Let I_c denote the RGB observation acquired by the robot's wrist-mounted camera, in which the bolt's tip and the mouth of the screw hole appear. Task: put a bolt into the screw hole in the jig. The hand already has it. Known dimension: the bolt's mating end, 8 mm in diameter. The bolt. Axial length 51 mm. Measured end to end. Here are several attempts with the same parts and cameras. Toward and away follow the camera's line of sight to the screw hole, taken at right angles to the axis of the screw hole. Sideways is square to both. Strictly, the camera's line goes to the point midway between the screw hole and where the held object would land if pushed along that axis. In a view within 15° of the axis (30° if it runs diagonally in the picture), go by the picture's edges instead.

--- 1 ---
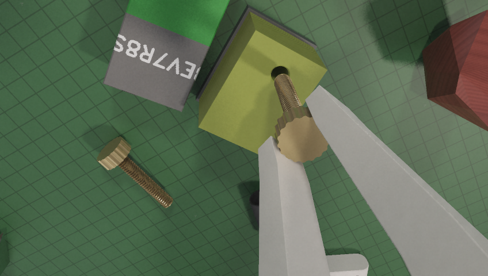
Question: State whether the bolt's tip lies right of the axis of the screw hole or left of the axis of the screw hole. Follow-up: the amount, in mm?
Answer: 0.0 mm

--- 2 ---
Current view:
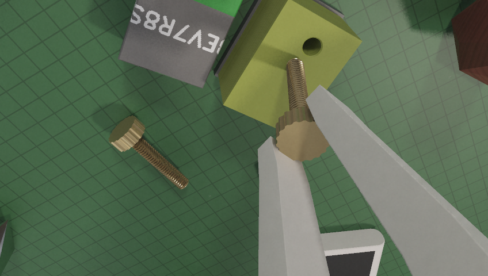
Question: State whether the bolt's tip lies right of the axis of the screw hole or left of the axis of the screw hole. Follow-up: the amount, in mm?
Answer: Left, 10.2 mm

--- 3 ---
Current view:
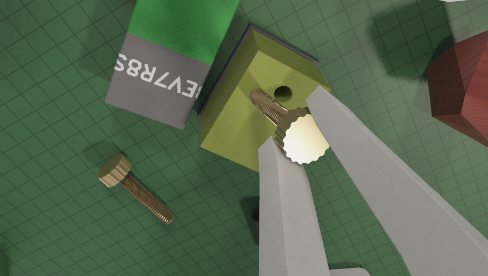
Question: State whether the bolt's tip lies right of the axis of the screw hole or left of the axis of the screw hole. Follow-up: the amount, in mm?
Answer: Left, 11.3 mm

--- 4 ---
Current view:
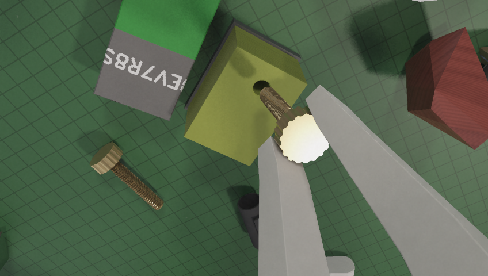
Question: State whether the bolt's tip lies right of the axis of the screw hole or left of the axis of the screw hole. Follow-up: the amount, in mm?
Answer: Right, 2.1 mm

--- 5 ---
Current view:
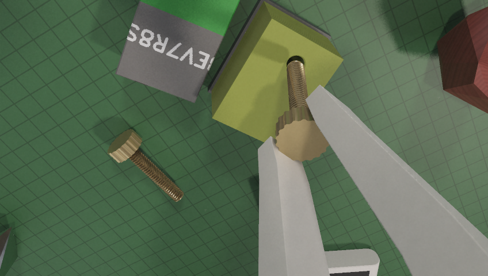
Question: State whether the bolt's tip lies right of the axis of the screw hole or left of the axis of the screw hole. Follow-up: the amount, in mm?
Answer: Left, 0.7 mm

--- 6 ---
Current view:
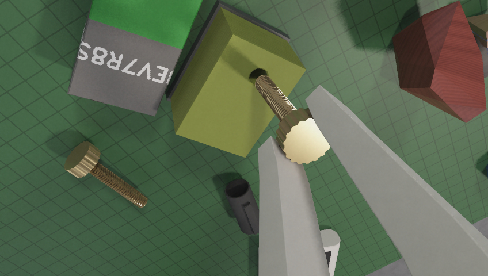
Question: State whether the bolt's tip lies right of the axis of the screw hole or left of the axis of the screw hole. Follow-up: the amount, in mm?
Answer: Right, 0.7 mm

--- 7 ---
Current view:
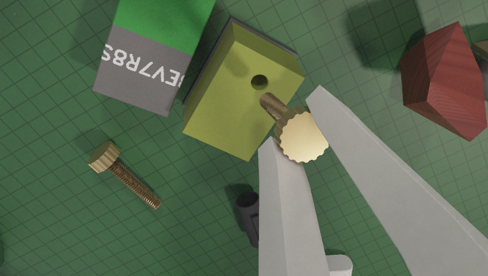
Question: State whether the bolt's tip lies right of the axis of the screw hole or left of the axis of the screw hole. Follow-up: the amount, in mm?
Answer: Right, 1.5 mm
